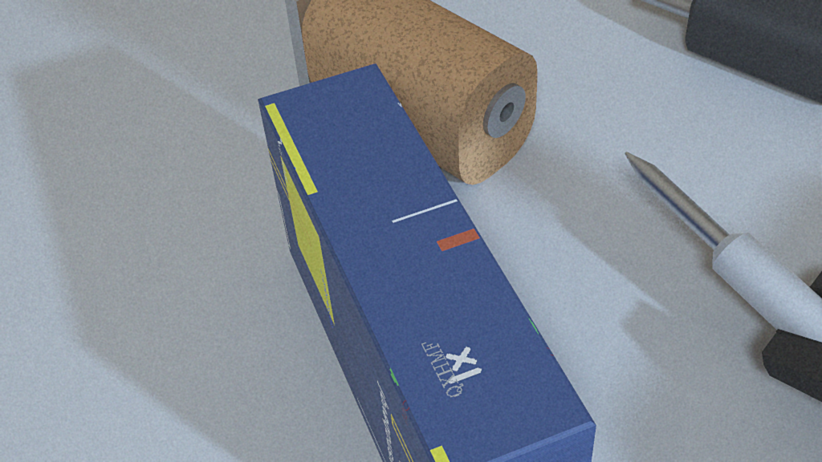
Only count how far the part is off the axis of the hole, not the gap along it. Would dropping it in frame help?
Yes

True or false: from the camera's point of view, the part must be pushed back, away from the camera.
False

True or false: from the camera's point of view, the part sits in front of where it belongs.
False

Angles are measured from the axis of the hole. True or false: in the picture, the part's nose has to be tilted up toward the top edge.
False
